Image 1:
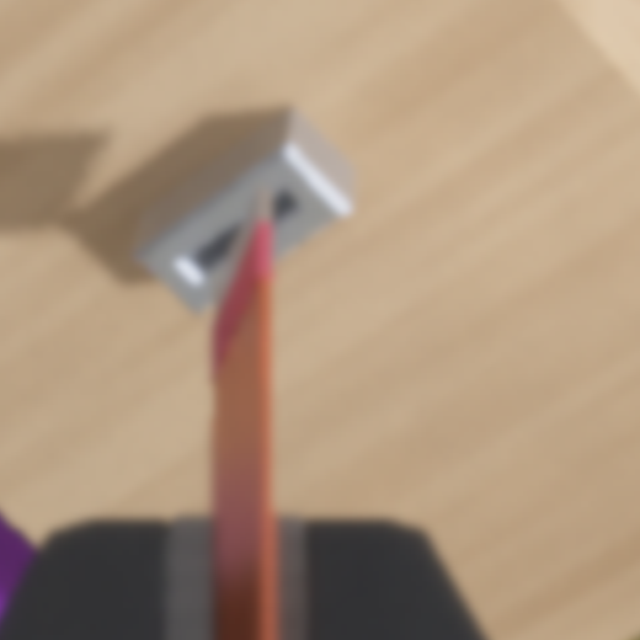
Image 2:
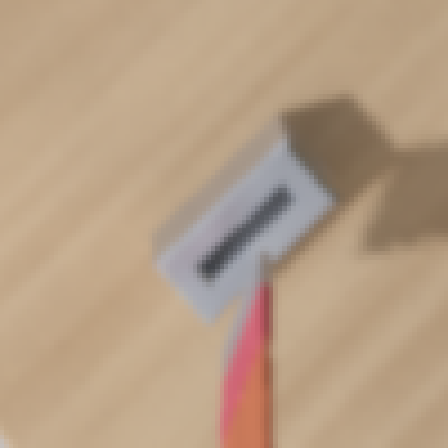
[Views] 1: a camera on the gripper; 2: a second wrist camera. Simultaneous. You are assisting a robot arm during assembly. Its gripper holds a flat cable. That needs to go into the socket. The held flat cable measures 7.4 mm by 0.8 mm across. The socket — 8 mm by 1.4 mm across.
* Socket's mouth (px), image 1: (240, 236)
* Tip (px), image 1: (242, 240)
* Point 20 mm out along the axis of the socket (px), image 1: (206, 441)
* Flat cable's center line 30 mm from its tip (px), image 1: (239, 556)
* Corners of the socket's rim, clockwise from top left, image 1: (183, 263), (283, 192), (299, 208), (198, 278)
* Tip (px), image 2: (246, 303)
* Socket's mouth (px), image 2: (248, 234)
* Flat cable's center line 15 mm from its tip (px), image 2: (247, 438)
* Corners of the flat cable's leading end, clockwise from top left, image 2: (260, 250), (271, 254), (232, 357), (221, 353)
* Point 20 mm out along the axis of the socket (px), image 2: (276, 382)
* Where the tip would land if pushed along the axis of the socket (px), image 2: (241, 273)
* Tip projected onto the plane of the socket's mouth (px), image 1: (248, 199)
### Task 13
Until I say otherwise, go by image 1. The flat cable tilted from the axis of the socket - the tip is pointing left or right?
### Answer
Left
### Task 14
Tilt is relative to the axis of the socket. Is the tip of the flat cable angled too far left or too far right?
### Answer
Too far left
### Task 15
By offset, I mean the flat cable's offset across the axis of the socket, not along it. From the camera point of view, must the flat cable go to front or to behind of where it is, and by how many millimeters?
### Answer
To behind, 2.6 mm
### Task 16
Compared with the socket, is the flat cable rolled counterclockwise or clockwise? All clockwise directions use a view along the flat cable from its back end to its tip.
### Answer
Counterclockwise
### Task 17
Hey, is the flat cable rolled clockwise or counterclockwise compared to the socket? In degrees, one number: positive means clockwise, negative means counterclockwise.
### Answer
-28
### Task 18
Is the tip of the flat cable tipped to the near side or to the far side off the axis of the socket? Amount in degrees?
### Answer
Far side, 4°
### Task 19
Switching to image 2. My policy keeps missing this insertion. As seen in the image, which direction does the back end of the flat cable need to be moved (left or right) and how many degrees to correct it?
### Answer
Right, 5 degrees
